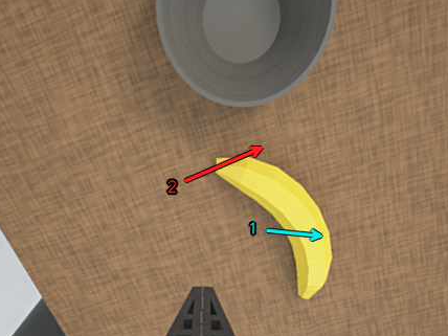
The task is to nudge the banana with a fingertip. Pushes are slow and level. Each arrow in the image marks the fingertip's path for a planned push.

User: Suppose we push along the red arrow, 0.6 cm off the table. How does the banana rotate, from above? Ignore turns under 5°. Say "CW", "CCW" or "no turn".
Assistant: CW
